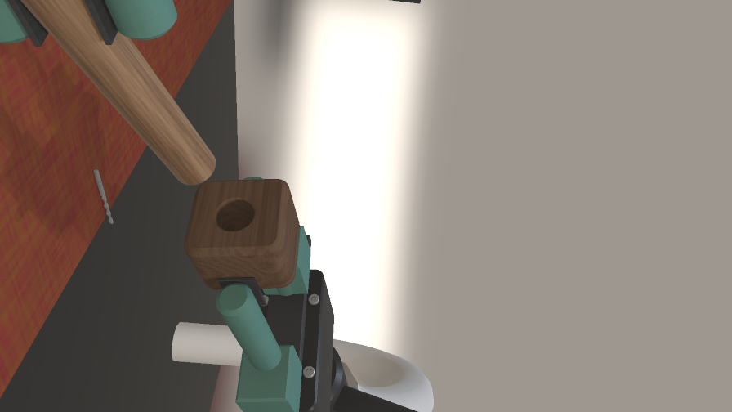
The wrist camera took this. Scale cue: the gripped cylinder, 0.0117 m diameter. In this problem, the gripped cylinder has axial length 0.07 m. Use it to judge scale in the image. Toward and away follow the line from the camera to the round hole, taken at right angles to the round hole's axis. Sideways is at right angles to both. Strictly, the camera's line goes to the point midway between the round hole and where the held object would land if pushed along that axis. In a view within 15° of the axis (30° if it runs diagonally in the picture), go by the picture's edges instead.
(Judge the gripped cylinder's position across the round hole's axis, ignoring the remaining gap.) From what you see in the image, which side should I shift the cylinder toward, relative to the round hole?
The right

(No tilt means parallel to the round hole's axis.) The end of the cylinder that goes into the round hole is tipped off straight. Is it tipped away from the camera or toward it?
away

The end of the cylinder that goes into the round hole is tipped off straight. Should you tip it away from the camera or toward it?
toward

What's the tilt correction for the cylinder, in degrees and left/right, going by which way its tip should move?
8° left

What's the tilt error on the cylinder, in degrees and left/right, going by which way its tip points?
8° right

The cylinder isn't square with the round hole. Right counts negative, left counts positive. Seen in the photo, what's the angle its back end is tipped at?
8°
